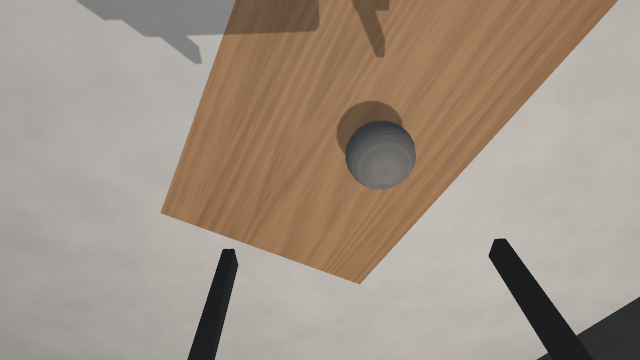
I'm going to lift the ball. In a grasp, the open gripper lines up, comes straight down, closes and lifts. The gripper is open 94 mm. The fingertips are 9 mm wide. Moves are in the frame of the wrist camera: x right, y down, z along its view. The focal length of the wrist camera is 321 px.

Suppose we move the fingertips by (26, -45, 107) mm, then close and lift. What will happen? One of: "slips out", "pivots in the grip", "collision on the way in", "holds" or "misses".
holds

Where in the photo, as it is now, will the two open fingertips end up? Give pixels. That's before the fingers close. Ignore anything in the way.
(313, 155) and (446, 150)

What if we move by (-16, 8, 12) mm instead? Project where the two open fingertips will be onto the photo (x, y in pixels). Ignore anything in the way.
(205, 267) and (436, 259)

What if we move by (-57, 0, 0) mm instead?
(83, 255) and (335, 245)

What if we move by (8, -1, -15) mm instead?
(248, 264) and (537, 253)

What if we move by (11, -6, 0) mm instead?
(265, 239) and (518, 229)

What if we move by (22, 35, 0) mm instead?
(295, 349) and (547, 339)
